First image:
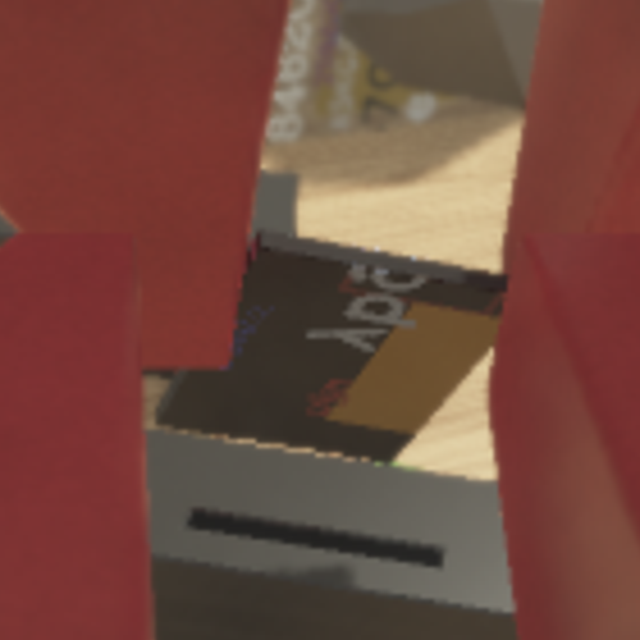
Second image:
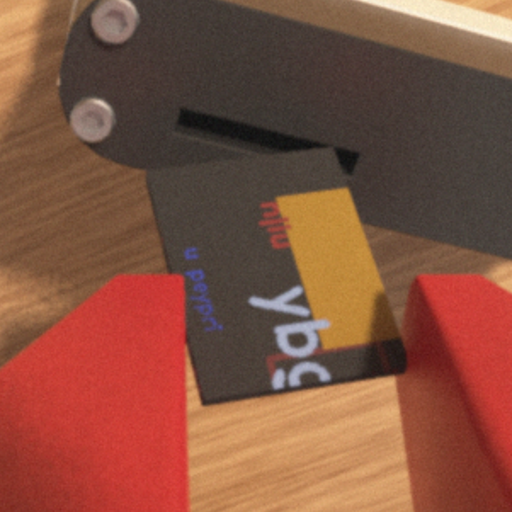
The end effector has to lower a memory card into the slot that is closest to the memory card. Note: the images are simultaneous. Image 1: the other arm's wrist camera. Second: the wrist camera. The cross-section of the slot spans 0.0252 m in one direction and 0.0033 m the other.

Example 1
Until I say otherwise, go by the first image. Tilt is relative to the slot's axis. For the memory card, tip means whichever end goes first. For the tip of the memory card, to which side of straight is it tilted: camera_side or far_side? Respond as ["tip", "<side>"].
["tip", "far_side"]
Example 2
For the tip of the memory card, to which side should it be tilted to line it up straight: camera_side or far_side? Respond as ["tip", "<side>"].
["tip", "camera_side"]
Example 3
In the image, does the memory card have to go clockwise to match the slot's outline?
Yes.
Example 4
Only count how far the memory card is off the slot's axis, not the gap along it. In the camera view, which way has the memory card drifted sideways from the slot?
To the left
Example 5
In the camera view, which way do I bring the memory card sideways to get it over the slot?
To the right
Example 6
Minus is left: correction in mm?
5 mm
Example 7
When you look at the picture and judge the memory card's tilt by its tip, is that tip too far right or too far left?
The tip is too far left.
